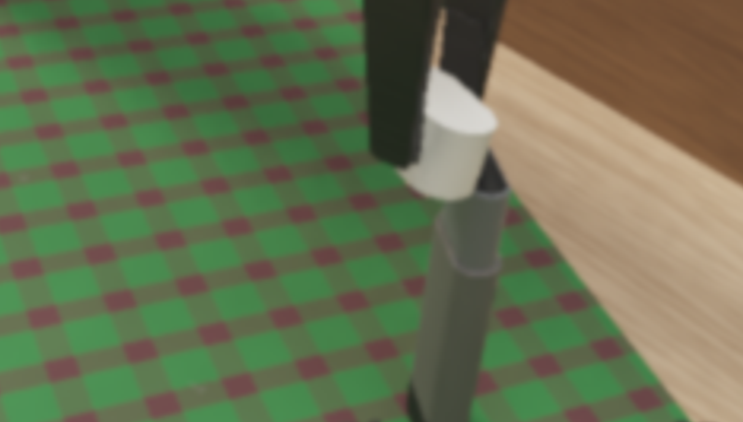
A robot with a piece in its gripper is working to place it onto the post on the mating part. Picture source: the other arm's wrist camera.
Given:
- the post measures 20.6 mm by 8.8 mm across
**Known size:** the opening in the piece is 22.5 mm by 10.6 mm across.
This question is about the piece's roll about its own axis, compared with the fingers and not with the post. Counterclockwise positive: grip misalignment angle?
-26°

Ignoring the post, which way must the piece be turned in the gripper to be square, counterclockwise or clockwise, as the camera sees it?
It must be turned counterclockwise in the gripper.

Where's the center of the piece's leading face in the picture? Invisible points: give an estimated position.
(420, 163)

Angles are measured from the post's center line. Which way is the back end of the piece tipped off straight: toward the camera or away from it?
The back end is tipped away from the camera.

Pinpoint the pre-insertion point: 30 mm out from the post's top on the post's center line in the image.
(503, 46)

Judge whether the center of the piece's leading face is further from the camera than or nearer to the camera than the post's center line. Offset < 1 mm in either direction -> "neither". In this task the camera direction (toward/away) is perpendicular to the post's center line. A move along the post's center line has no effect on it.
nearer

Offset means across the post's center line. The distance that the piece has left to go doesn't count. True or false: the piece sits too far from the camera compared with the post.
False

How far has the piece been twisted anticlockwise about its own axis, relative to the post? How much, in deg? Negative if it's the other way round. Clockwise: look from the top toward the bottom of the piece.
18

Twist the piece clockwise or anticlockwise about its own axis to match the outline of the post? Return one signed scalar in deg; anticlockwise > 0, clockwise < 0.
-18

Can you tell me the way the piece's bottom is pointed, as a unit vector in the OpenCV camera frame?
[-0.29, 0.79, 0.54]

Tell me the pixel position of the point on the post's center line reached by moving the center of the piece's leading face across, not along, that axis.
(482, 161)

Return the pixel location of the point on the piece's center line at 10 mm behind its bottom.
(434, 122)

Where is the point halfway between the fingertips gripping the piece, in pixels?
(428, 129)

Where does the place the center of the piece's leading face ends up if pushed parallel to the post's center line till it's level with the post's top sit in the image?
(419, 169)

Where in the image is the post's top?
(481, 167)

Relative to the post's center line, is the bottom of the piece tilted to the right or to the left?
left
